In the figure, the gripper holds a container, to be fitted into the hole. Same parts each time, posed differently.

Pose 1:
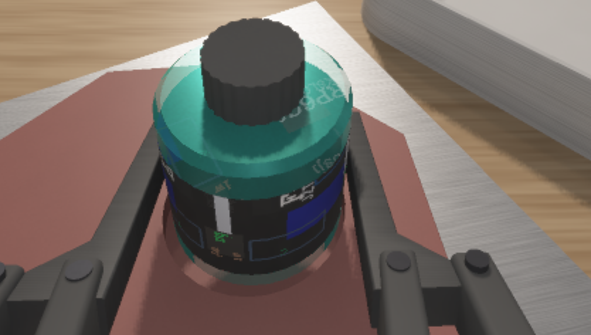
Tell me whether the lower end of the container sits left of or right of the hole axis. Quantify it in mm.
1 mm right
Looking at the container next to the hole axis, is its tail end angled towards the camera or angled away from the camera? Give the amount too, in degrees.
0 degrees
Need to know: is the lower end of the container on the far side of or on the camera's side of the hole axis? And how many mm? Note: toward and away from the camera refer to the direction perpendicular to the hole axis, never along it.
2 mm to the camera's side

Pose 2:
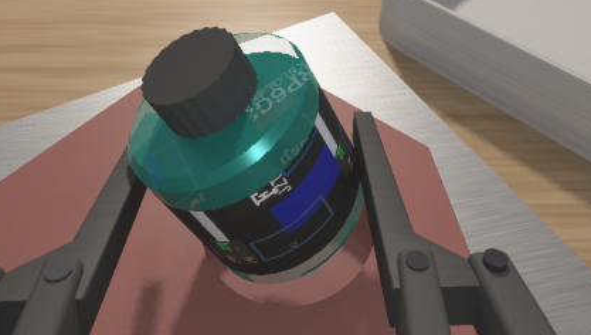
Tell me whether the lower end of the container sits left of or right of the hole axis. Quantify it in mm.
0 mm
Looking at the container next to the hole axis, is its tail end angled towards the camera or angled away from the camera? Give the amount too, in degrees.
1 degree towards
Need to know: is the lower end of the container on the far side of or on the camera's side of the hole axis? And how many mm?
3 mm to the camera's side
